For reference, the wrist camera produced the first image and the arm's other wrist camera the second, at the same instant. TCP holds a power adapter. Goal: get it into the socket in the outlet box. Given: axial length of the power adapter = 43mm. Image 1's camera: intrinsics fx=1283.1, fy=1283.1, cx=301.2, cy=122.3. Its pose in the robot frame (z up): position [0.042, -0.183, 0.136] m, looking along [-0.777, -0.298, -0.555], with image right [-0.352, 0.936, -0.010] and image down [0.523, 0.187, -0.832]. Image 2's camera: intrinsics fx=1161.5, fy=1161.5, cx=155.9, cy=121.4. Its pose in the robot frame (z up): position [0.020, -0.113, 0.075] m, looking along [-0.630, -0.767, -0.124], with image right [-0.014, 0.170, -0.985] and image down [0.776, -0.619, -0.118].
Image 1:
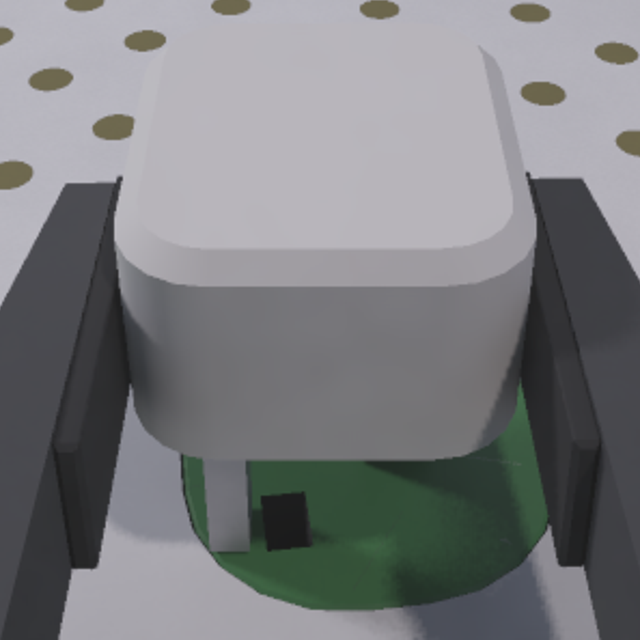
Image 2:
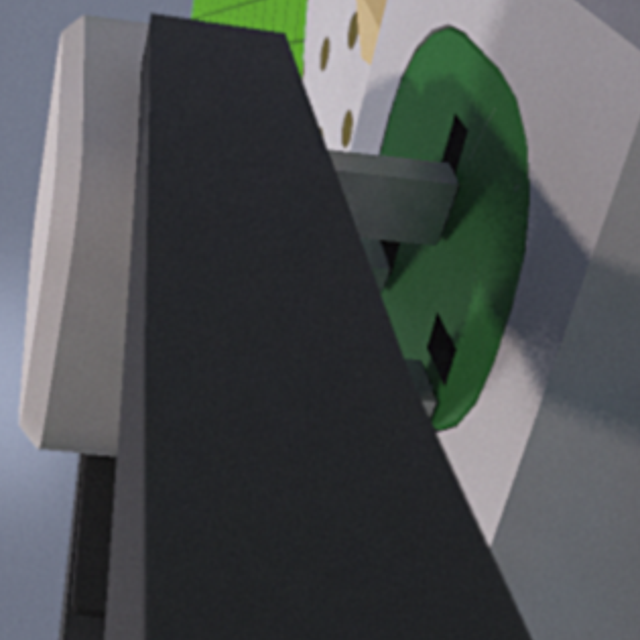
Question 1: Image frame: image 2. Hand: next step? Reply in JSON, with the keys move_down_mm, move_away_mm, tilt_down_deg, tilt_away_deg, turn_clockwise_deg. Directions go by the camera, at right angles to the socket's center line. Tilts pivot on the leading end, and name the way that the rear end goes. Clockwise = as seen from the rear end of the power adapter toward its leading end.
{"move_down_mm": -4.6, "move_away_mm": -0.4, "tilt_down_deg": 0, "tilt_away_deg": 0, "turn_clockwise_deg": -8}
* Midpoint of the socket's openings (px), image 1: [360, 431]
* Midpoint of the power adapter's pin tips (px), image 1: [324, 446]
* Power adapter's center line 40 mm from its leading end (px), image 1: [323, 145]
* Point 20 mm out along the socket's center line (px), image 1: [363, 294]
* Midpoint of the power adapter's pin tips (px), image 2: [427, 260]
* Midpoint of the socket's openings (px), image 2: [433, 219]
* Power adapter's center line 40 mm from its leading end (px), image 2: [66, 221]
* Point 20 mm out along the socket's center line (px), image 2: [256, 199]
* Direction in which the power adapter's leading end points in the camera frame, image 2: [0.99, 0.12, 0.12]
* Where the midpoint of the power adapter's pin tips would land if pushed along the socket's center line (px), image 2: [428, 260]
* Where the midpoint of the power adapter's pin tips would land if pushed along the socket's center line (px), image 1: [324, 447]
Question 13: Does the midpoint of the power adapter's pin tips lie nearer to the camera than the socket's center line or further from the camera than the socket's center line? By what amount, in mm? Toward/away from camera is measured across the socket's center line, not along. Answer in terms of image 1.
Nearer, 2.4 mm
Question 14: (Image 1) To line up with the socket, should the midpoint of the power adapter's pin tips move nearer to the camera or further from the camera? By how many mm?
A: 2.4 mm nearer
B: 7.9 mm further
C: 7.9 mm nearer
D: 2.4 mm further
D
